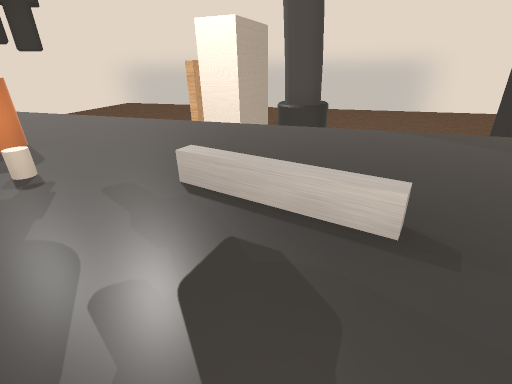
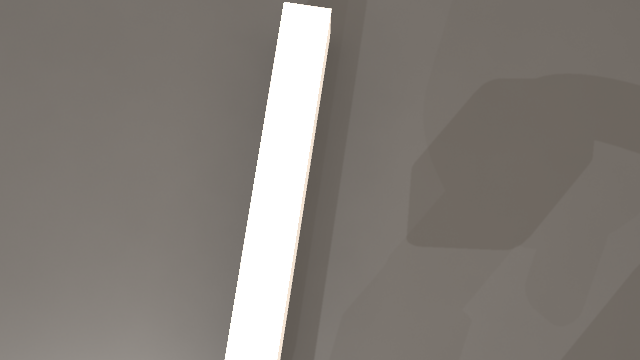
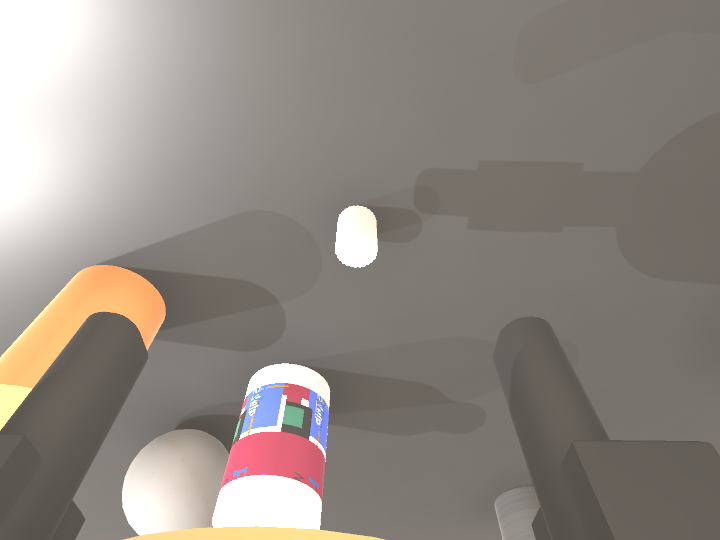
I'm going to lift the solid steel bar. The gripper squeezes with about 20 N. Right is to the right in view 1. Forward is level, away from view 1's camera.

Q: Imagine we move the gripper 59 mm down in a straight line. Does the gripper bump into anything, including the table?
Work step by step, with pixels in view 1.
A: Path of the gripper's tip: (14, 48) to (39, 124)
Height above the table: 101 mm to 41 mm
Nothing is in the way.
Answer: No.
